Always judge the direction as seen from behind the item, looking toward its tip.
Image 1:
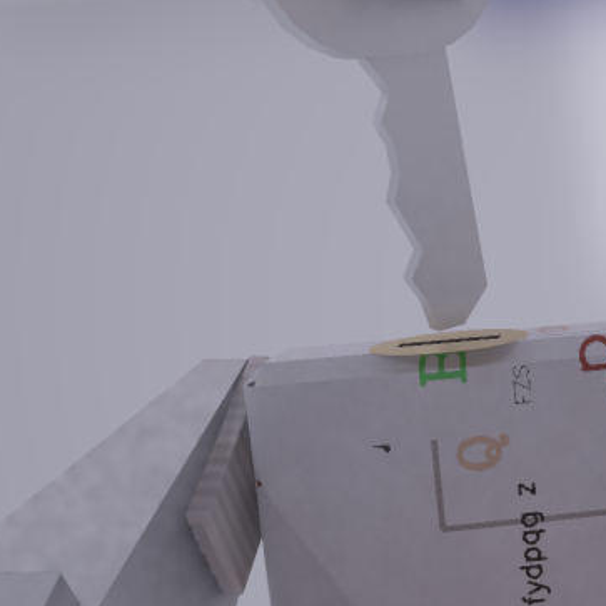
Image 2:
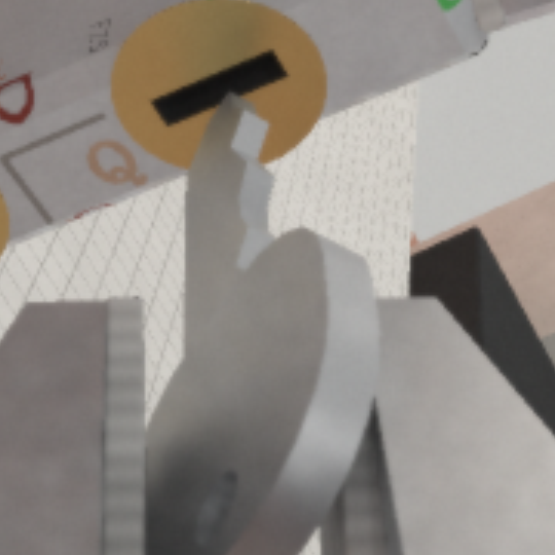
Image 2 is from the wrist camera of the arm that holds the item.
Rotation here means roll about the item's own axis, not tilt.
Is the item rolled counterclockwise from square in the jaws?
no
